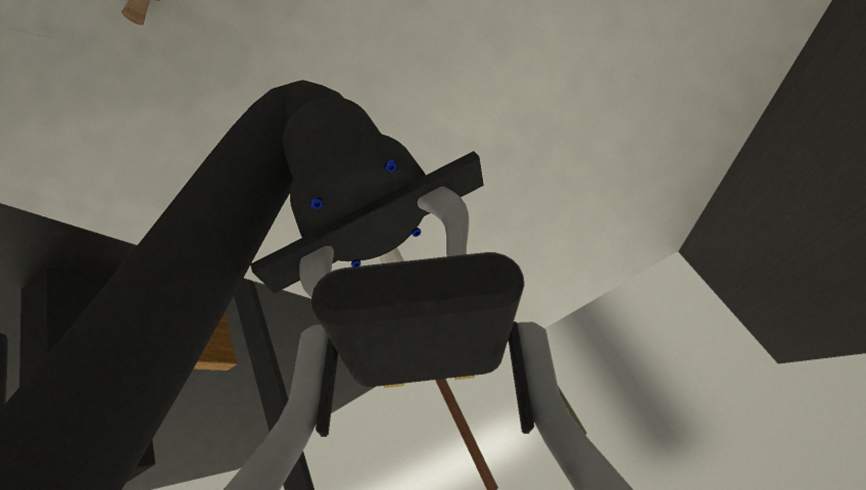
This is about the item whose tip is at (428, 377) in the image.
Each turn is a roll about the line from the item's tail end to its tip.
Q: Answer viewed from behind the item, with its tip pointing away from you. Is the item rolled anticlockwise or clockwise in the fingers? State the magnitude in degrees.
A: anticlockwise, 5°

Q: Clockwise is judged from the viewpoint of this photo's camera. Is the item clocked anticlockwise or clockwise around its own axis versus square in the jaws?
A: anticlockwise

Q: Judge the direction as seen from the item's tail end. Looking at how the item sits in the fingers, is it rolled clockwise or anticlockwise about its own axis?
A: anticlockwise
